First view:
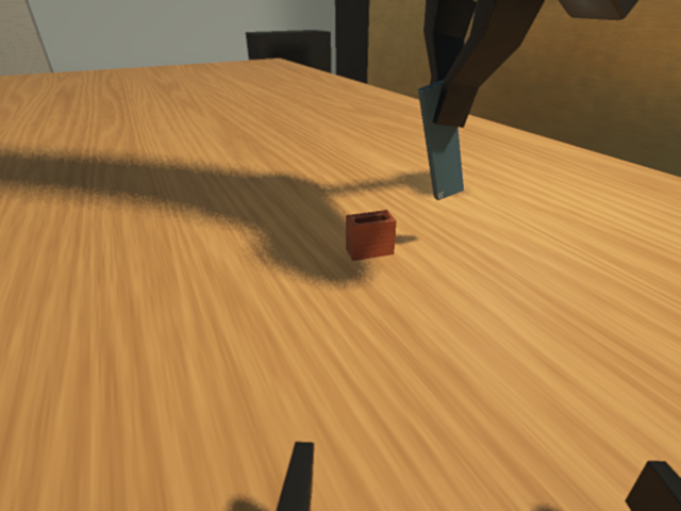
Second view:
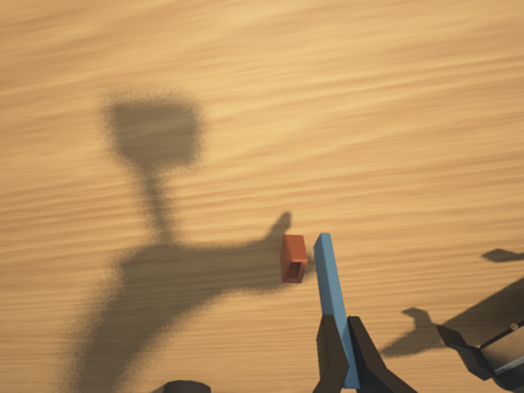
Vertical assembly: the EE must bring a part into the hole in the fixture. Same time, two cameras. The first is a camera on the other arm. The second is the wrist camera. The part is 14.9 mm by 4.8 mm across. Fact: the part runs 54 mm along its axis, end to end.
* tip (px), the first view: (448, 194)
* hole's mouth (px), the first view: (370, 217)
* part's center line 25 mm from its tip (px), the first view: (443, 147)
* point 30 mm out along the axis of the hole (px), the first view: (373, 159)
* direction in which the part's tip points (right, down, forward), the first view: [0.26, 0.77, 0.58]
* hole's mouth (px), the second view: (294, 272)
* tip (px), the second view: (321, 240)
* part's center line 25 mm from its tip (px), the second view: (330, 296)
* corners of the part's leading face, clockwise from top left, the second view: (320, 232), (330, 232), (321, 247), (312, 247)
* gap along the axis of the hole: 10.2 mm
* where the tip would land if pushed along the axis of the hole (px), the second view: (317, 225)
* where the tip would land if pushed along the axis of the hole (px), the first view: (446, 212)

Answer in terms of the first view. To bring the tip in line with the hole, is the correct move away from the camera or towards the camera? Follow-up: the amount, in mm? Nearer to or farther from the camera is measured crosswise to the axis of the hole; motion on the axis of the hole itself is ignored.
11.9 mm towards

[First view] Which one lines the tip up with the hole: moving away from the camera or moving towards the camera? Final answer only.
towards

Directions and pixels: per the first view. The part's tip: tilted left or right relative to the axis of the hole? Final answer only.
right

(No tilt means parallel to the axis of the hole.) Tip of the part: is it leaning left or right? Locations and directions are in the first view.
Right.

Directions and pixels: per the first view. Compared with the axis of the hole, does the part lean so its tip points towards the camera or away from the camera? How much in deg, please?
8 deg away

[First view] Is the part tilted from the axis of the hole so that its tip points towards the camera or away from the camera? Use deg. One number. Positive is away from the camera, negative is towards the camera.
8

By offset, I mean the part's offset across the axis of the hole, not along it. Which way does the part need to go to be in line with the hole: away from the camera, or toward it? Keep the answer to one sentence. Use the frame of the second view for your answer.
It needs to go away from the camera.

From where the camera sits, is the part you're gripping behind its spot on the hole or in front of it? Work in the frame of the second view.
In front
